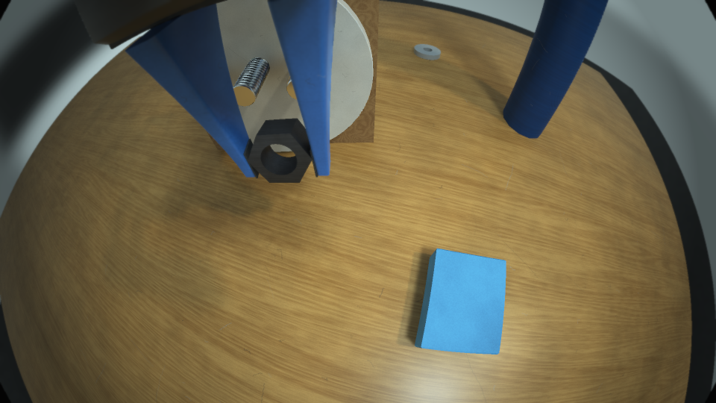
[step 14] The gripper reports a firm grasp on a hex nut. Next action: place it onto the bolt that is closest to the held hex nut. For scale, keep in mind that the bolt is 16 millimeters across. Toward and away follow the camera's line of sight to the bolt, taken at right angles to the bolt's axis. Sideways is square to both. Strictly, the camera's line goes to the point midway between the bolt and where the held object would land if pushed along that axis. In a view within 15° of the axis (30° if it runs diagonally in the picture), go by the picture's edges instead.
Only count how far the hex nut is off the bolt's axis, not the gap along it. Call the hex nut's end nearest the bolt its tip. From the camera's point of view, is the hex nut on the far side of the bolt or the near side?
The far side
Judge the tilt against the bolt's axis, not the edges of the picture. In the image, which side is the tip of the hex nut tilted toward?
Right
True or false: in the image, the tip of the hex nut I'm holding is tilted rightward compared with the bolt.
True
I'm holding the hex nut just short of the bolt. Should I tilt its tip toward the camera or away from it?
Toward the camera.
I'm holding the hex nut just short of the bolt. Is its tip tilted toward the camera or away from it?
Away from the camera.
